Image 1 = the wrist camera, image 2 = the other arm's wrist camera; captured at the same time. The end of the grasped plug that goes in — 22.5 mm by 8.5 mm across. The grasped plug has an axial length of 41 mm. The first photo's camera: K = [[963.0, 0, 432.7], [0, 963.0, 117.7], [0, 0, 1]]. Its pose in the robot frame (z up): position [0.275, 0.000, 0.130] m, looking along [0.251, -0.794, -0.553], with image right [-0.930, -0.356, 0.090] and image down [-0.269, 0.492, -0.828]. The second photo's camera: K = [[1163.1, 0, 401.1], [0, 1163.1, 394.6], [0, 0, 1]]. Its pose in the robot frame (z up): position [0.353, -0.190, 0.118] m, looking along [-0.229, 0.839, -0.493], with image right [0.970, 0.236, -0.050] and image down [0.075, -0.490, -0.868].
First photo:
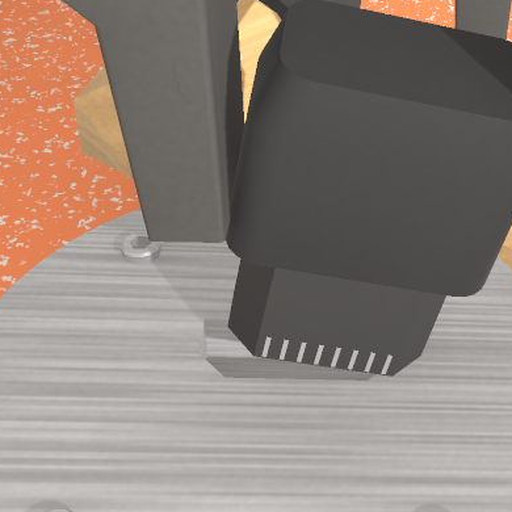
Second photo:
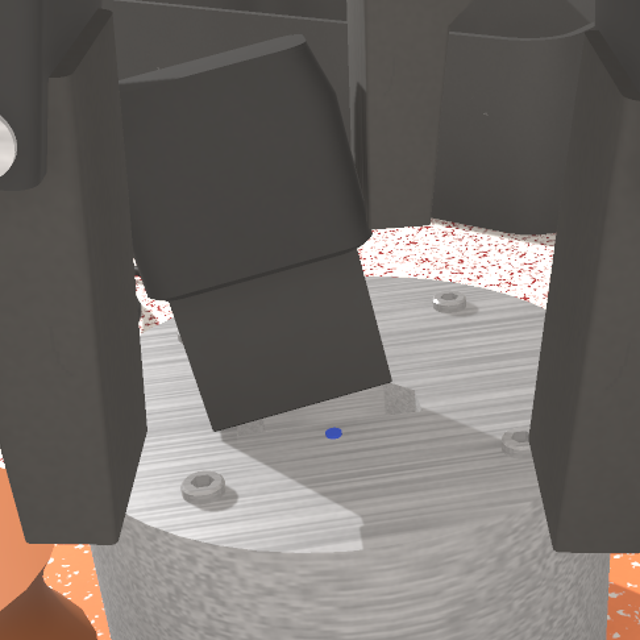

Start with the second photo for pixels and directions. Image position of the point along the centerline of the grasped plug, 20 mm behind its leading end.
[255, 243]
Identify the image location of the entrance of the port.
[326, 405]
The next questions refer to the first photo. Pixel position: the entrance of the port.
[299, 349]
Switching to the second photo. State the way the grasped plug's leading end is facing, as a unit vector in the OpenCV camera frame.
[0.23, 0.88, 0.41]
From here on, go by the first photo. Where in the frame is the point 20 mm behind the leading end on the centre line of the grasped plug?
[363, 218]
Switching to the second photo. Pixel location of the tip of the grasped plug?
[301, 394]
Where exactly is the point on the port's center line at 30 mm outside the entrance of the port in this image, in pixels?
[304, 175]
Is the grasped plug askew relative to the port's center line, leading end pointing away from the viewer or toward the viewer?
Toward
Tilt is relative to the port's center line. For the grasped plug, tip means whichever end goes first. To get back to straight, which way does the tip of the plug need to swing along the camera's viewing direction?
Away from the camera
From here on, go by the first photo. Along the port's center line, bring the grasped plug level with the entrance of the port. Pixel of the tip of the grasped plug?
[325, 349]
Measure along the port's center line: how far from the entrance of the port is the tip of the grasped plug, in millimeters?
2 mm
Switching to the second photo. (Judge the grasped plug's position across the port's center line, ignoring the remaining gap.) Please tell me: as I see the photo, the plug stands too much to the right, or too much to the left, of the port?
Too much to the left
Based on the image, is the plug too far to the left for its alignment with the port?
Yes
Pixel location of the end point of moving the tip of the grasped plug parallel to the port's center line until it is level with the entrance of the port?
[302, 408]
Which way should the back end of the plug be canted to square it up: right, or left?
It should be canted right.
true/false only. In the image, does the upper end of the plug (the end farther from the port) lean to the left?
true
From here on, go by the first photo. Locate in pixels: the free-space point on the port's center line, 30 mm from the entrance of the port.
[303, 138]
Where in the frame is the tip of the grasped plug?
[326, 336]
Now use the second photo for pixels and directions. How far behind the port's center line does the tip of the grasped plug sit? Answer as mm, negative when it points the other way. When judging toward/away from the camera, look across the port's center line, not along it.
0
